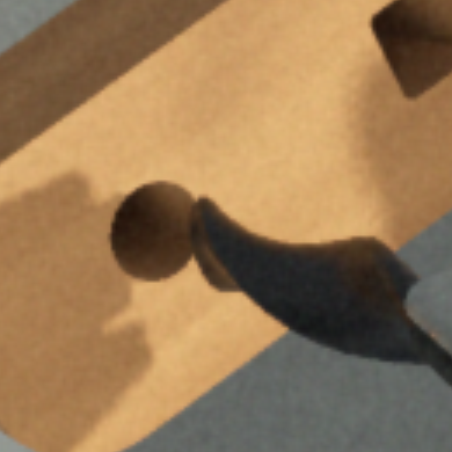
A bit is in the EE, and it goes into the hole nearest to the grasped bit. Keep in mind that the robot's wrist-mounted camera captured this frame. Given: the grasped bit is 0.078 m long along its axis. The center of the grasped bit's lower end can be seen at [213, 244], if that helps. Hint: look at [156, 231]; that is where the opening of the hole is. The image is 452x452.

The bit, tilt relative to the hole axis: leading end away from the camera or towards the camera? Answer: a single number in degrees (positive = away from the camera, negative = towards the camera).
0

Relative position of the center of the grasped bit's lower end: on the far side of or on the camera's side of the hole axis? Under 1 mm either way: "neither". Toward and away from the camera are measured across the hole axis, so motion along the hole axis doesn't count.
Camera's side

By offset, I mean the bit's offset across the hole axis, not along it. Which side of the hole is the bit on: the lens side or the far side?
the lens side

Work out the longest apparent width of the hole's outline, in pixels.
103 px

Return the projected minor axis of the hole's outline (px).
89 px

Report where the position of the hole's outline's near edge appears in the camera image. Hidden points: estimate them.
[113, 217]

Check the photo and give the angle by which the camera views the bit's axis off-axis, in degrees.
36 deg

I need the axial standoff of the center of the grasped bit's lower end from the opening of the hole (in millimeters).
10.1 mm

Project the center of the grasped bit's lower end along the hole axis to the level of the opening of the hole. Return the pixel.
[145, 222]

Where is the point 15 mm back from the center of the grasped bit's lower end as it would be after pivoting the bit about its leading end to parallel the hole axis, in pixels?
[335, 284]
